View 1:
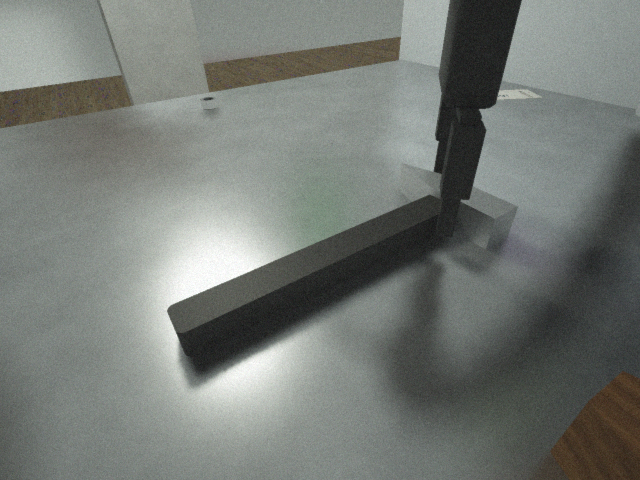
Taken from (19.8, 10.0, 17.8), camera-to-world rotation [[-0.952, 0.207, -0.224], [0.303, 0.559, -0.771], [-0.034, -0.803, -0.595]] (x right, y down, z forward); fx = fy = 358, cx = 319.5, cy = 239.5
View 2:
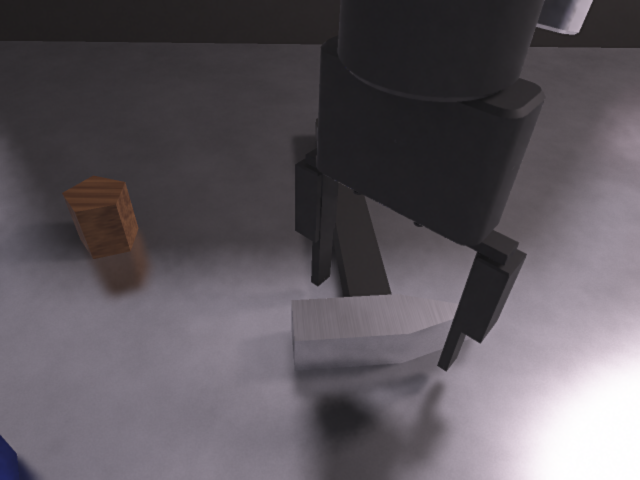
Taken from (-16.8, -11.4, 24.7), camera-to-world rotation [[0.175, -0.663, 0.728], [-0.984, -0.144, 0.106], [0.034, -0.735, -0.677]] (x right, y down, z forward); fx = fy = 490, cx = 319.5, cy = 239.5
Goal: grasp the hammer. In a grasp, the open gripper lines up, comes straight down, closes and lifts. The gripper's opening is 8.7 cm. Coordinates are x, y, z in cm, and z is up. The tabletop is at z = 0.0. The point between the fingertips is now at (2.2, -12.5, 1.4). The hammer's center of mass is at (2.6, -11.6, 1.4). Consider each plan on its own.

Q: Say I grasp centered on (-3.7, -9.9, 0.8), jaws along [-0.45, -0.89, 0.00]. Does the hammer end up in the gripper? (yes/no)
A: no

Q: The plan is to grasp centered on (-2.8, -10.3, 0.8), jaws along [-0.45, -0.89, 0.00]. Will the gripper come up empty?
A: Yes
